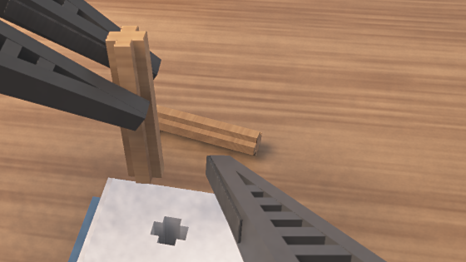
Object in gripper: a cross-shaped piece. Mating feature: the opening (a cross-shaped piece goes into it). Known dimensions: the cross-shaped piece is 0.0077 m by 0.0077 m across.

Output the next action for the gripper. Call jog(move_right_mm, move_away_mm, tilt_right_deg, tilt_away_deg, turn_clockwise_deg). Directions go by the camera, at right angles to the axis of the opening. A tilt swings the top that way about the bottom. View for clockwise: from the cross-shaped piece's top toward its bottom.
jog(5.1, -1.2, 5, -5, 2)

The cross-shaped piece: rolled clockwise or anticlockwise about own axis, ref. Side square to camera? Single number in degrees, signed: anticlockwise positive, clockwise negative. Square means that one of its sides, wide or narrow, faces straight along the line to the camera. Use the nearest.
-16.9

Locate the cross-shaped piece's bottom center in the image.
(146, 173)

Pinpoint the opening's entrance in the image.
(169, 230)

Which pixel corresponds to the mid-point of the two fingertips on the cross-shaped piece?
(148, 94)

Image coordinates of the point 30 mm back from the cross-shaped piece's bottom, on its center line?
(129, 61)

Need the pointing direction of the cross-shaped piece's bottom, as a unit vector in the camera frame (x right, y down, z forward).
[0.17, 0.76, 0.63]

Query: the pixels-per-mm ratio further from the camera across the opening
3.2

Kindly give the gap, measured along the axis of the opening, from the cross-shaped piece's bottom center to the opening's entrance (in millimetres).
19.2 mm

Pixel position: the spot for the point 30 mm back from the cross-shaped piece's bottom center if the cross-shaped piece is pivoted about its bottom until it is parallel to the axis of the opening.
(142, 67)

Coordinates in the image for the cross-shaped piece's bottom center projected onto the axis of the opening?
(169, 176)

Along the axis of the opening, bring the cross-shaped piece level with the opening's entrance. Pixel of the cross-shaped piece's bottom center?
(148, 227)
